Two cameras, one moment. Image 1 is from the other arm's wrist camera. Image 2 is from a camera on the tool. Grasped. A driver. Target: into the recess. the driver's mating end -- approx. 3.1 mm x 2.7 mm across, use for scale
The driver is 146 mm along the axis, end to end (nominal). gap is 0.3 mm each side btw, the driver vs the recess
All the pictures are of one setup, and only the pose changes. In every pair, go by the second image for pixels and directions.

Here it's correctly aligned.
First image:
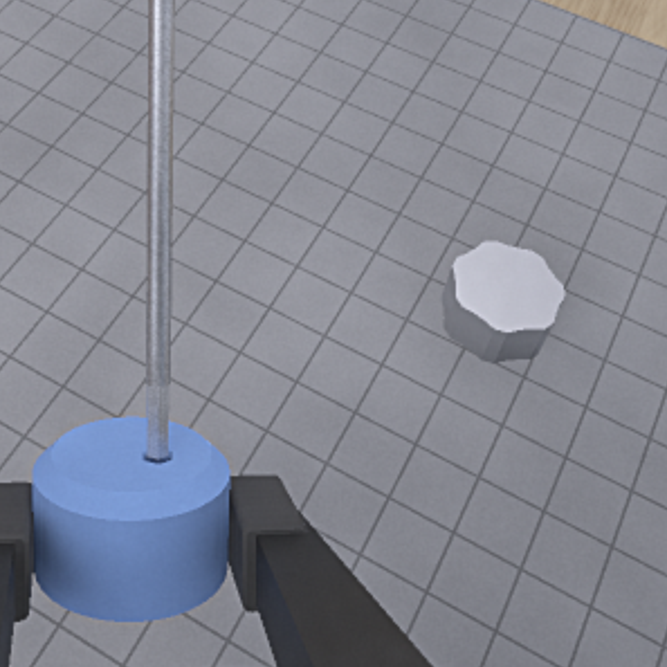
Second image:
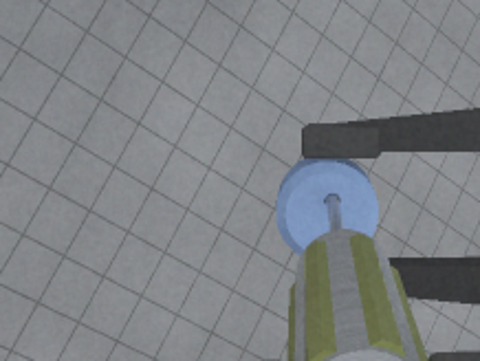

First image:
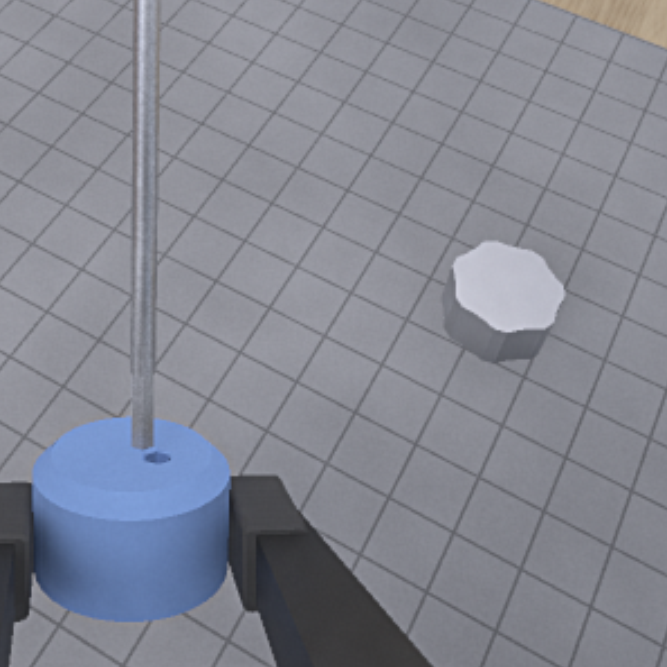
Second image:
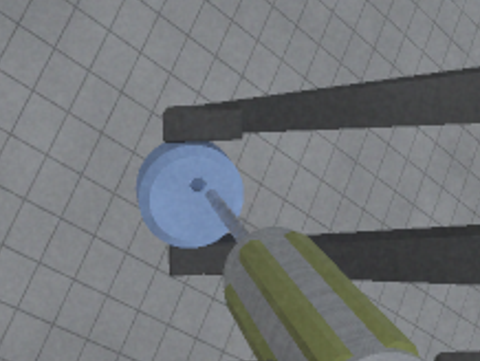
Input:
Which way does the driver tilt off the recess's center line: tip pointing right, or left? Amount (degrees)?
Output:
Left, 2 degrees

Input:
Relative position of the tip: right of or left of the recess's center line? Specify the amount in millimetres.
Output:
Right, 3.0 mm

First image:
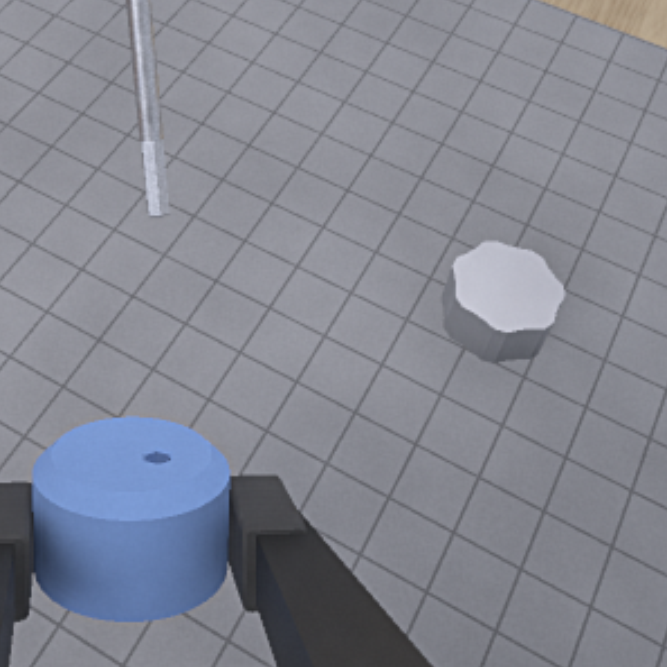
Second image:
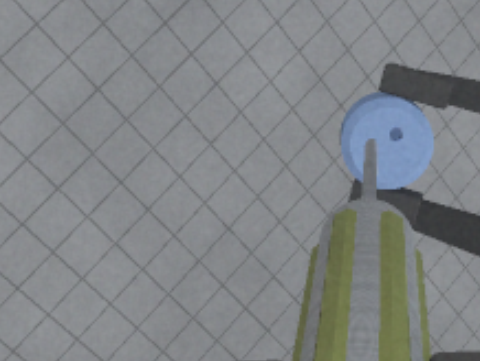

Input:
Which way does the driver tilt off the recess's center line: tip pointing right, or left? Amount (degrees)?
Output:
Right, 3 degrees

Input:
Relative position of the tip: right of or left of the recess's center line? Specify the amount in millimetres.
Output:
Left, 7.9 mm
